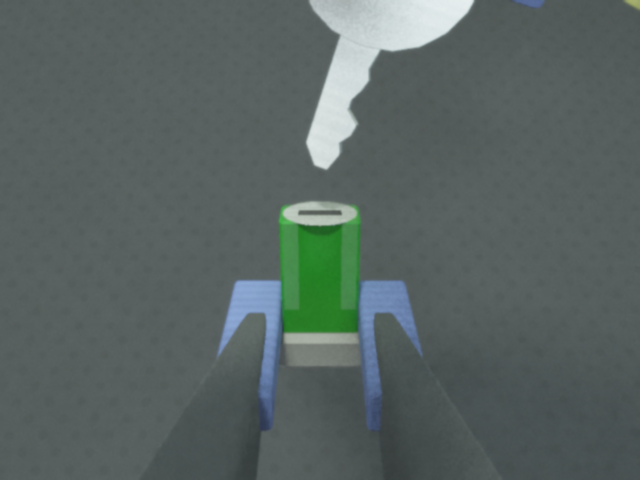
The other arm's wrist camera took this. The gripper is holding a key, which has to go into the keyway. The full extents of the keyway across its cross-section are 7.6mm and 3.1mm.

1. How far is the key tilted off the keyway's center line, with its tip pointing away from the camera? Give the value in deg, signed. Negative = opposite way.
-0.2
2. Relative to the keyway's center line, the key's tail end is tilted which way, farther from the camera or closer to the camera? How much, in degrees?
Farther, 0.2°
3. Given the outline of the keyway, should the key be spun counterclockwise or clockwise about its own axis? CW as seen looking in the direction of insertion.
Counterclockwise
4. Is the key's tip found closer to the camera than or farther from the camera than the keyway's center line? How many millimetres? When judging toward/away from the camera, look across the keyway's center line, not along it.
Closer, 3.0 mm
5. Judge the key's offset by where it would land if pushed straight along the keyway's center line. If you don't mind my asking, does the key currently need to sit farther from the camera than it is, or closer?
farther
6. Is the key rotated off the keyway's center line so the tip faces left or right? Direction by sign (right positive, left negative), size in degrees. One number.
-17.9
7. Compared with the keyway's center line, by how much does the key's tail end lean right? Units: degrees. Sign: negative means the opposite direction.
17.9
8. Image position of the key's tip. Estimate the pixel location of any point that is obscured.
(322, 165)
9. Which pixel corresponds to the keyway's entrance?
(320, 213)
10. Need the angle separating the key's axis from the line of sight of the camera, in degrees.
76.8°
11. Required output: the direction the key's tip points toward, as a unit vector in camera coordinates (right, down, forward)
[-0.31, 0.89, 0.34]
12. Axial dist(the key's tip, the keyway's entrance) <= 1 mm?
No
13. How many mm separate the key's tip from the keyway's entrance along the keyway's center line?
9.2 mm
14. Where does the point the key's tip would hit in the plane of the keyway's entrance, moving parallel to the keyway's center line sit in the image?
(322, 218)
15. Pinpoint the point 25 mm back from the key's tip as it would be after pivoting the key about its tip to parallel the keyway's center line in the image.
(322, 3)
